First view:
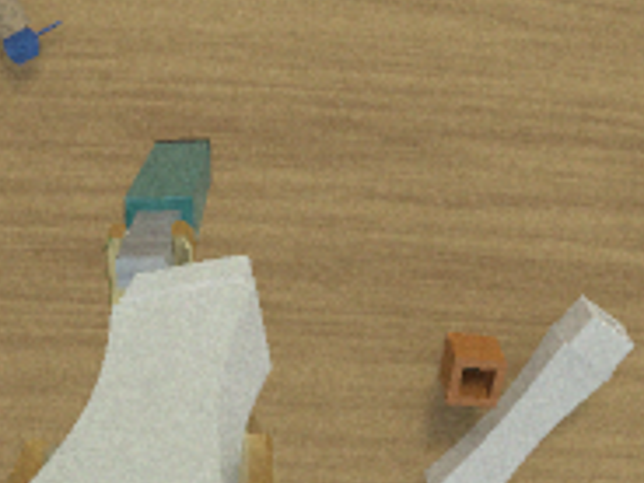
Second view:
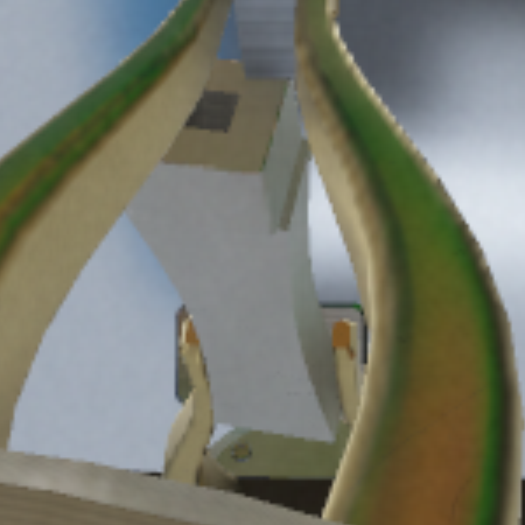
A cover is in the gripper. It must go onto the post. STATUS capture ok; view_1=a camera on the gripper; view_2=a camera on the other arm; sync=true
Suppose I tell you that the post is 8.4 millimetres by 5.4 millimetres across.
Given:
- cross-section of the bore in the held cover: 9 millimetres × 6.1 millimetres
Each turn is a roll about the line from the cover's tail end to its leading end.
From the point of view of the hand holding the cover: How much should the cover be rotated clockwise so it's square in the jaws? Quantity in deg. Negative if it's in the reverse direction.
+9

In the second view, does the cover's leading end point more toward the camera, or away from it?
toward

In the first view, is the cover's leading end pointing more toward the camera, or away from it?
away
